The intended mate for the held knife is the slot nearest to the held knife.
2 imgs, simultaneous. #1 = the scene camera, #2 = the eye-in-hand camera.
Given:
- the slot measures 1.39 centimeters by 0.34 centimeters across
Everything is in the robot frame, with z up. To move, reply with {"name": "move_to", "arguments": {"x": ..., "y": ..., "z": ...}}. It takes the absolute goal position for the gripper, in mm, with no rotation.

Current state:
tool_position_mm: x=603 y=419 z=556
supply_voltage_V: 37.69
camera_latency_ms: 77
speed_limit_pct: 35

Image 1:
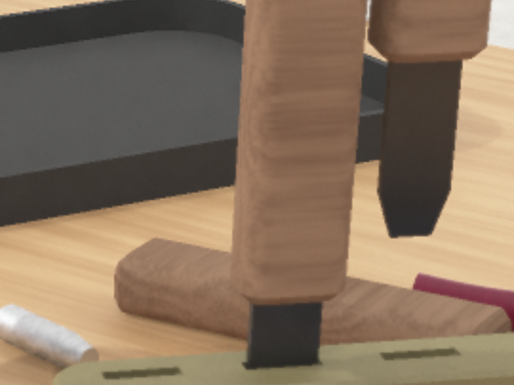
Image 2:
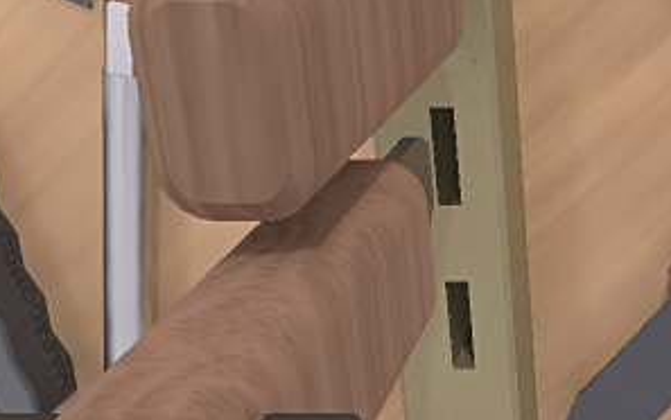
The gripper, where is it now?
x=603 y=419 z=556

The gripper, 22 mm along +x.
{"name": "move_to", "arguments": {"x": 625, "y": 419, "z": 556}}
